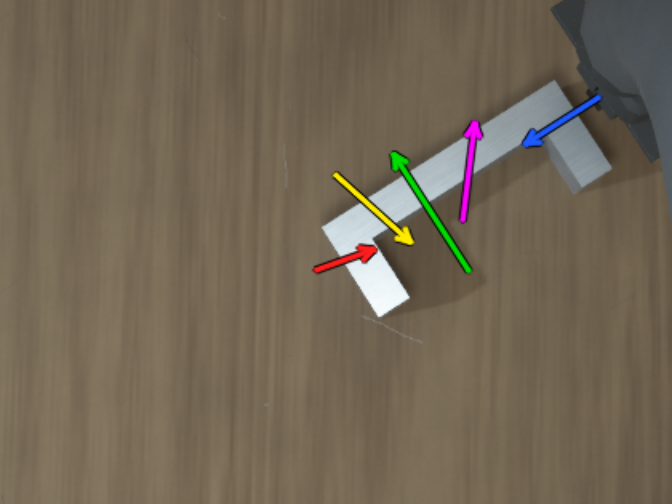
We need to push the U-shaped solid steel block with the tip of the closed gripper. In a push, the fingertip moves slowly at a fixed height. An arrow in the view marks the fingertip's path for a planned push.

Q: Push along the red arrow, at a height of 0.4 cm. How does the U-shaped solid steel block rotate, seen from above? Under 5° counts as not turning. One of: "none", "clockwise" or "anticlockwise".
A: none
